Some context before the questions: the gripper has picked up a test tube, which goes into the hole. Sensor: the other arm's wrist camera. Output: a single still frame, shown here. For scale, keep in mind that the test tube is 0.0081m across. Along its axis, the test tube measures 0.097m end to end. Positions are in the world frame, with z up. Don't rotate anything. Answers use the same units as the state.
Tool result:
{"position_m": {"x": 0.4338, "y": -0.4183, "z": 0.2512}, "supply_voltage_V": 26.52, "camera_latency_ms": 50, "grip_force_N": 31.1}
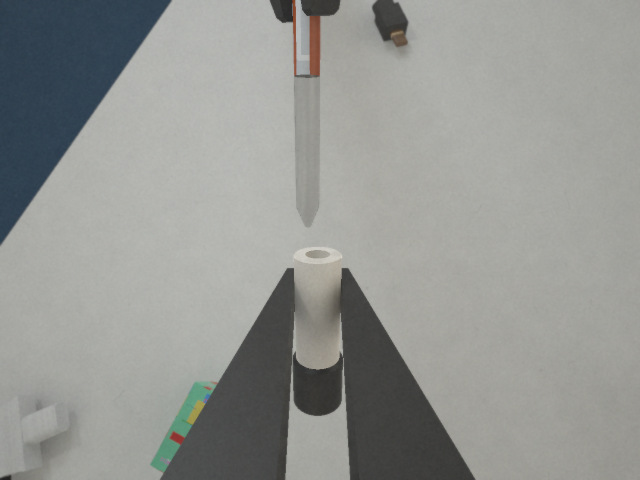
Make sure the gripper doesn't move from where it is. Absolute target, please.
{"x": 0.4338, "y": -0.4183, "z": 0.2512}
